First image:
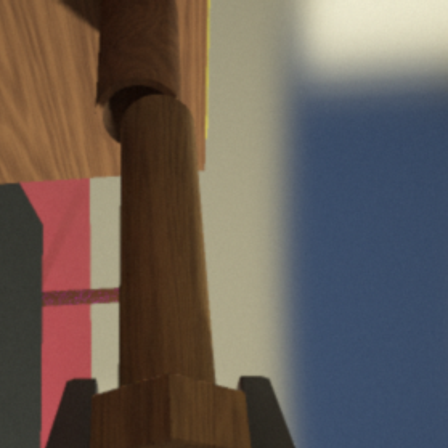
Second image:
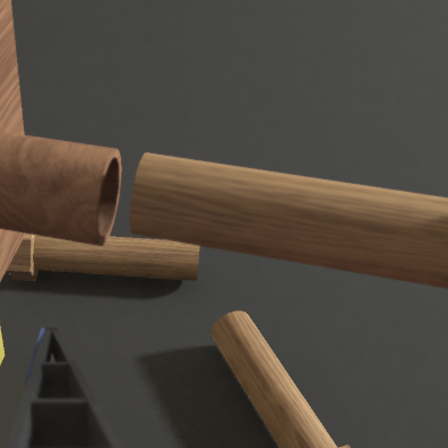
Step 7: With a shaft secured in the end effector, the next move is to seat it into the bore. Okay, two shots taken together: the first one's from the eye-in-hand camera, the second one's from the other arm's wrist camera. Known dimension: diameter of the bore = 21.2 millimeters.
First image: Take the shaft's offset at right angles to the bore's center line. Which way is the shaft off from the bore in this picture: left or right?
right
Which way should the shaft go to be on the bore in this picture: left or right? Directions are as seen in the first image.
left
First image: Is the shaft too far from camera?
No
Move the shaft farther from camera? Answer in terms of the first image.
Yes
